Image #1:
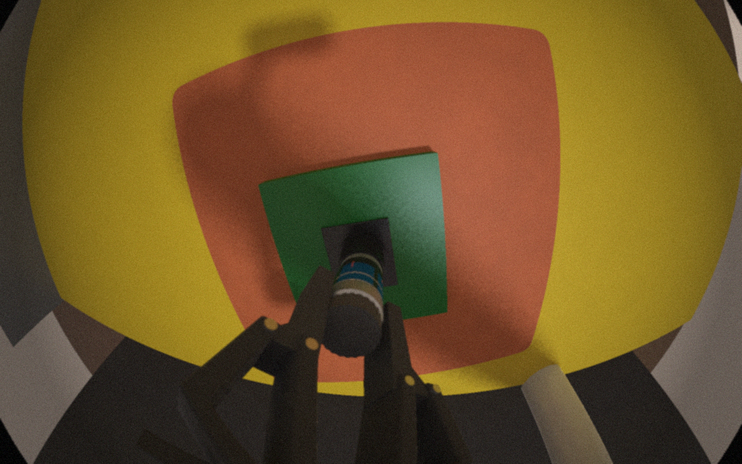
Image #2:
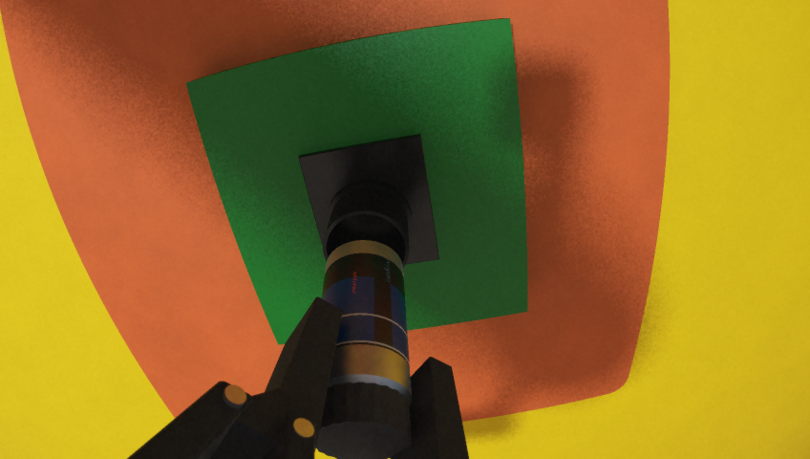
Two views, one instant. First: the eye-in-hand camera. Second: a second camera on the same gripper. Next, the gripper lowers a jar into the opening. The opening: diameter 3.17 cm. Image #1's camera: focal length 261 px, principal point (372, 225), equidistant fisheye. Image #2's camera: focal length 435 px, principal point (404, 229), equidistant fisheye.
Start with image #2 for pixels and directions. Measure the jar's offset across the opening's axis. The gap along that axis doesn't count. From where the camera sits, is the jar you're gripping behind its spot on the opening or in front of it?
Behind
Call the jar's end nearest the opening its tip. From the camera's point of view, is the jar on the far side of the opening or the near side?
The far side
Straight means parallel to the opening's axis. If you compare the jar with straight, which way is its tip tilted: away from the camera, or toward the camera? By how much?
Toward the camera, 10 degrees
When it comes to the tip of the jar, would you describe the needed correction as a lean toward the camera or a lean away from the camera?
Away
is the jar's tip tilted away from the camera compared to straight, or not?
no
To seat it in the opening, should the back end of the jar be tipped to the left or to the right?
left
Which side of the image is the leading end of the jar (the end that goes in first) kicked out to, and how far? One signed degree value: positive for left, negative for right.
3°
